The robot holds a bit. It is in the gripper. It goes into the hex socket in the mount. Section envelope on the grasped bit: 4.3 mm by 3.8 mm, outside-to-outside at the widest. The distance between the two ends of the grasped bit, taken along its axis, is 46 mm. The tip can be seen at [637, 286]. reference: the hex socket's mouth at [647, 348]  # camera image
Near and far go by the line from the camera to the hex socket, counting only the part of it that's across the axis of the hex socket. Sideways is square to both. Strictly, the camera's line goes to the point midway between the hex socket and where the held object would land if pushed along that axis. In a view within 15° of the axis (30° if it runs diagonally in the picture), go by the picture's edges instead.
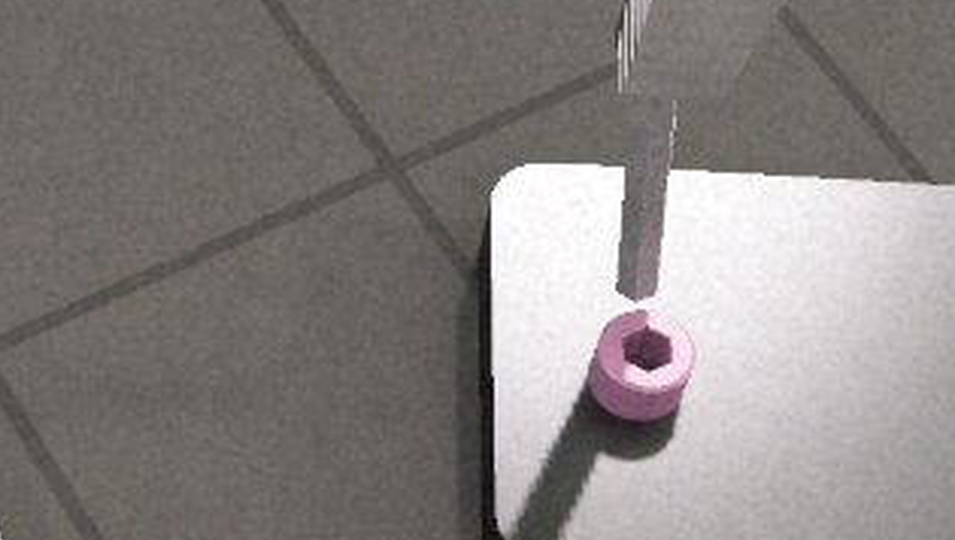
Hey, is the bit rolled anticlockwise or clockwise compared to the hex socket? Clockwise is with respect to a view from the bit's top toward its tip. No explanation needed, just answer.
Clockwise

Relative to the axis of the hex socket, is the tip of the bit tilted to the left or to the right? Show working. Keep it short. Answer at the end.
Tip at [637, 286]
20 mm back along its center line: [649, 143]
If it were straight, that would be at [683, 152]
The difference has a component of 35.5 px to the left
At about 11.65 px/mm, that's 35.5 / 11.65 = 3.0 mm
Its top leans asin(3.0 / 20) = 9° that way, so its tip points to the right
Answer: Right

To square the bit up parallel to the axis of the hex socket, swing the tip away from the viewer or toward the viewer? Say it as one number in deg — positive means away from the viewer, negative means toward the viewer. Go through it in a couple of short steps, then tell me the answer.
If it were straight, the bit would be seen about 37° from end-on
It's seen about 38° from end-on
Its top leans 38 - 37 = 1° away from the viewer, so its tip points toward the viewer
Answer: 1

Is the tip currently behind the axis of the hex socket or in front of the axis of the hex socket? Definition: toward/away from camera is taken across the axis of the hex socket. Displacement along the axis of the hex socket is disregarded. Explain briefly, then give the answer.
Tip at [637, 286], hex socket at [647, 348]
Gap along the axis ≈ 1.8 mm
Pushed straight in, it lands at [633, 296]
Its miss has a component of 45.0 px away from the viewer
Scale that way ≈ 8.8 px/mm
Offset = 45.0 / 8.8 = 5.1 mm
Answer: Behind

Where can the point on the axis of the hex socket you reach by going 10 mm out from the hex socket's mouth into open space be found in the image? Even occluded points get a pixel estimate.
[670, 286]

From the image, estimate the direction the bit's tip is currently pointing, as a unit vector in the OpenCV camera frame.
[0.12, 0.49, 0.86]
